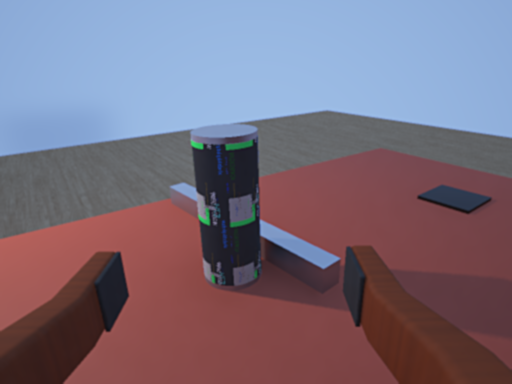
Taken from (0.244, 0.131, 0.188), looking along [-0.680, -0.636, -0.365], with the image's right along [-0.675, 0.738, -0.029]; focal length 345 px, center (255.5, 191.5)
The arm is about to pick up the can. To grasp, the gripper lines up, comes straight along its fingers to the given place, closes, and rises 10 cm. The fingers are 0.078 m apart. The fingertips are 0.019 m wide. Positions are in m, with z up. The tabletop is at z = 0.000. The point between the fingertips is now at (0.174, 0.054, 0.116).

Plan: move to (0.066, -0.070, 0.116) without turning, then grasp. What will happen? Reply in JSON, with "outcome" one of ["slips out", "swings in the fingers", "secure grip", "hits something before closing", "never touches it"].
{"outcome": "secure grip"}

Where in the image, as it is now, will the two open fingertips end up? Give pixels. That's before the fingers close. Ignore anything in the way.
(173, 154) and (271, 152)

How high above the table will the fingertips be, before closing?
0.116 m
